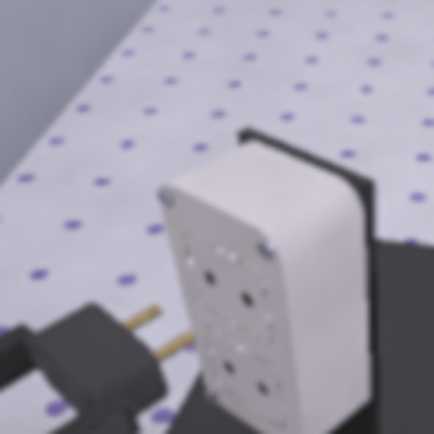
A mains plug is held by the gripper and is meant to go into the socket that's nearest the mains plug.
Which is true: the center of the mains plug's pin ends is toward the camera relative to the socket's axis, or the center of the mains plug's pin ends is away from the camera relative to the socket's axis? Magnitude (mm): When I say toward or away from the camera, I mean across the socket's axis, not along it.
Hard to tell from this view: somewhere between 7.0 mm toward and 4.0 mm away. A closer look or another angle would help.
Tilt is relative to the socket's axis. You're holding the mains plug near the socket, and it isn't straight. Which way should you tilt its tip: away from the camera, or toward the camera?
away
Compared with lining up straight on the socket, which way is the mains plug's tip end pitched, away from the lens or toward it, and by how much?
Toward the lens, 6.2°
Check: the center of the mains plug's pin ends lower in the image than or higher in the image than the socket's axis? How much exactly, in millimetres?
0.0 mm
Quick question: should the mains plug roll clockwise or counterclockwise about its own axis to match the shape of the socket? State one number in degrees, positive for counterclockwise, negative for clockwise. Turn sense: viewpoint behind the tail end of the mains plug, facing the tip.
1.0
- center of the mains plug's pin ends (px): (175, 321)
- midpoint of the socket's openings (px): (228, 288)
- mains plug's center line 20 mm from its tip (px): (123, 352)
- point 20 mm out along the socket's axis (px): (183, 316)
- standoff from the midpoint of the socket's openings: 23.2 mm
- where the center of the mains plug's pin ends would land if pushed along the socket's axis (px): (228, 288)
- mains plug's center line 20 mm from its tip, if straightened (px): (126, 352)
